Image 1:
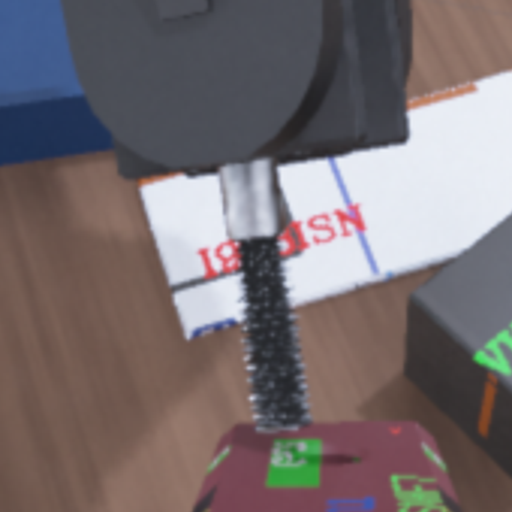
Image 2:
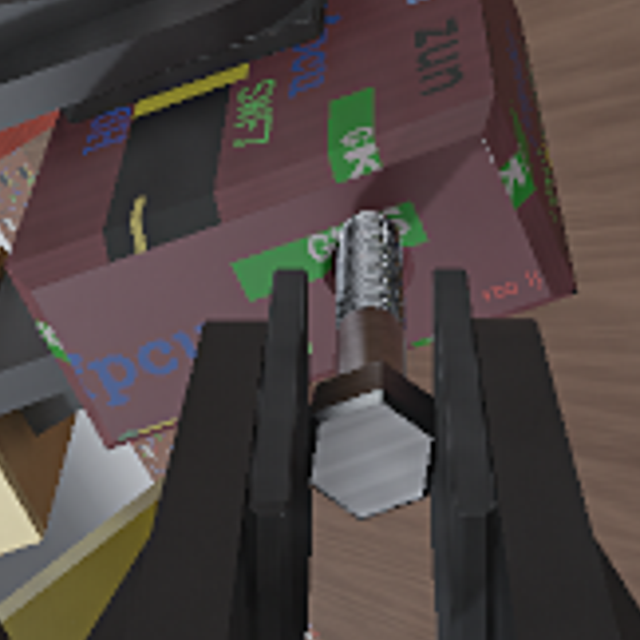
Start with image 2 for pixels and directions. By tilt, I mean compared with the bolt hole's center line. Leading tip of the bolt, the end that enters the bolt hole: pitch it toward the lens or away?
Toward the lens
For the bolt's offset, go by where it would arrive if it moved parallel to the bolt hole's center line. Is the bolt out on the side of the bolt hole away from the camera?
No
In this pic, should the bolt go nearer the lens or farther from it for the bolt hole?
Farther
